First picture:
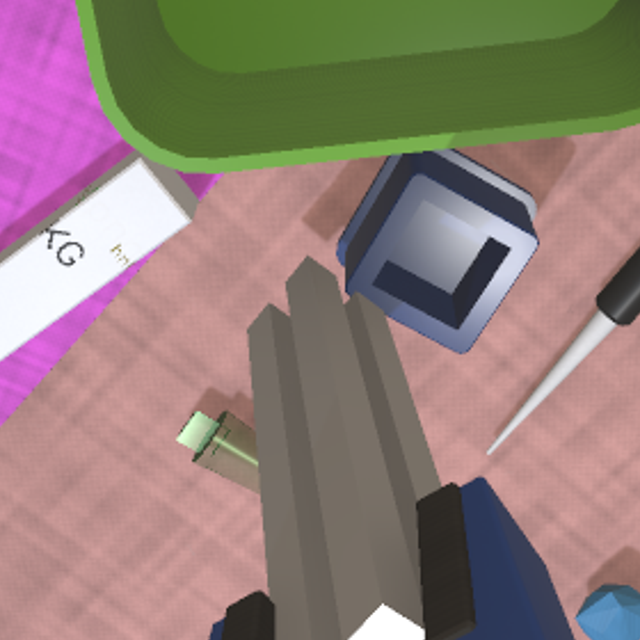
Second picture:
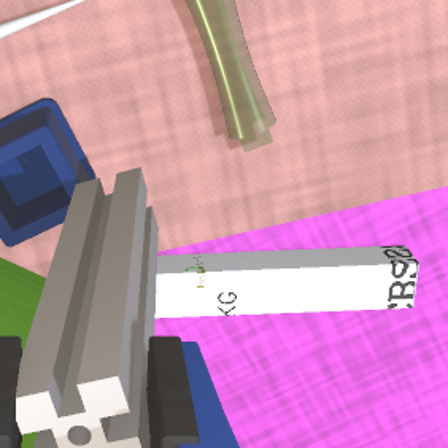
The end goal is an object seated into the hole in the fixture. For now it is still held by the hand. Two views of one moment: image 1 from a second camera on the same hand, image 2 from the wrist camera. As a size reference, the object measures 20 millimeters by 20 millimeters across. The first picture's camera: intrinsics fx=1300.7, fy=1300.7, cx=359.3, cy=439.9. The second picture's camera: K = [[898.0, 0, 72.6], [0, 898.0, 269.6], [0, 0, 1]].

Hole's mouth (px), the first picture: [441, 266]
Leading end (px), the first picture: [315, 319]
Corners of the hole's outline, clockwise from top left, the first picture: [423, 199], [511, 248], [457, 330], [371, 284]
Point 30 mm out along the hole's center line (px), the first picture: [450, 326]
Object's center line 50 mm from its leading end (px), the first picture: [338, 431]
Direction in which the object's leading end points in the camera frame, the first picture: [-0.11, -0.46, 0.88]
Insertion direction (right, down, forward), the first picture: [0.00, -0.48, 0.88]
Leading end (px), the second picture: [117, 206]
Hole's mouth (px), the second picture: [26, 189]
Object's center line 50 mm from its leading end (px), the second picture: [106, 273]
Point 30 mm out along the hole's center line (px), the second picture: [20, 229]
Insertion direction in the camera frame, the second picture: [0.01, -0.44, 0.90]
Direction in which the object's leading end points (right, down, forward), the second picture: [0.10, -0.40, 0.91]
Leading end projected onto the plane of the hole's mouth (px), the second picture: [117, 204]
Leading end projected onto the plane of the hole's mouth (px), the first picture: [315, 316]
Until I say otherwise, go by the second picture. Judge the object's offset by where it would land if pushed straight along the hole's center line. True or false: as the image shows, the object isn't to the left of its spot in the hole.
True
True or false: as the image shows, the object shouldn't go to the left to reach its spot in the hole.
False
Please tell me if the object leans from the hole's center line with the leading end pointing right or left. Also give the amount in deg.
Right, 5 deg
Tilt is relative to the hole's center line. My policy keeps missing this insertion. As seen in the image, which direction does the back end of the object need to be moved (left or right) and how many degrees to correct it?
Right, 5 degrees
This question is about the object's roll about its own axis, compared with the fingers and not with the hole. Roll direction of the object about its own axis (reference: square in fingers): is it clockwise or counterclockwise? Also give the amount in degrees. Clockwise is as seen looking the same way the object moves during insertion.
Counterclockwise, 17 deg
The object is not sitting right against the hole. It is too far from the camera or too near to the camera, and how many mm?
Too far from the camera, by 4 mm.
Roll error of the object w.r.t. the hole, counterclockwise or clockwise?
Clockwise
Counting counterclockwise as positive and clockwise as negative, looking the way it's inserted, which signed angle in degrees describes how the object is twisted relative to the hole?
-10°
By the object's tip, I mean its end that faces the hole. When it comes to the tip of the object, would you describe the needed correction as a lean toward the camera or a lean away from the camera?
Toward
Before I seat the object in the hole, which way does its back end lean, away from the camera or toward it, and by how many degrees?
Toward the camera, by 3 degrees.
